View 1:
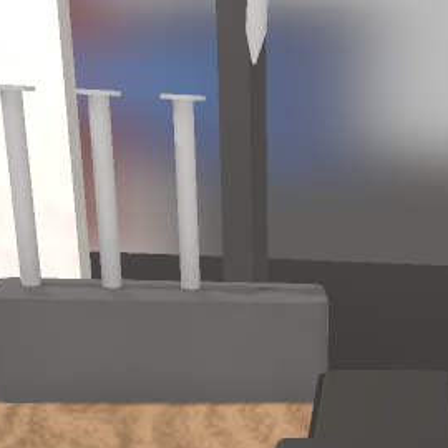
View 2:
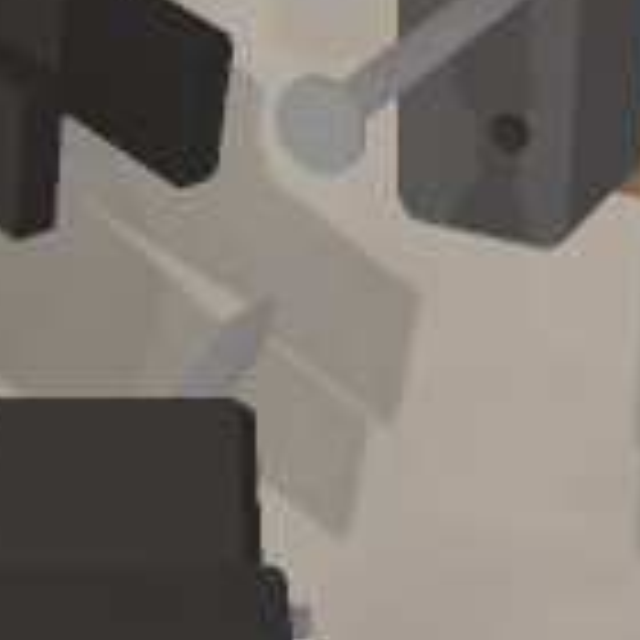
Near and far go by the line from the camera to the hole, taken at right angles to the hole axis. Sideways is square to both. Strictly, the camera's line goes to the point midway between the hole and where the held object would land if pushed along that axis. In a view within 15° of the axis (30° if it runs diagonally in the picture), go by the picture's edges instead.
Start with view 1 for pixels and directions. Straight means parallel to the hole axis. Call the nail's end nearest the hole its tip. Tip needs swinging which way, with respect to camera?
Away from the camera.

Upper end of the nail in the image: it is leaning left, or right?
right

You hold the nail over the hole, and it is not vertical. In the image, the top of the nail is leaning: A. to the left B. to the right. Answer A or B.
B

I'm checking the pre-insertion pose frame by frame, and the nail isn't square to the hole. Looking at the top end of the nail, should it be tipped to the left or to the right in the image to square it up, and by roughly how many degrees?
To the left, about 4.3°

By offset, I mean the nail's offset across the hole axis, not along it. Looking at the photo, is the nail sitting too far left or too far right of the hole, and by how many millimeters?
Too far left, 2 mm

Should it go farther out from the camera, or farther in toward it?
Farther out from the camera, 2 mm.
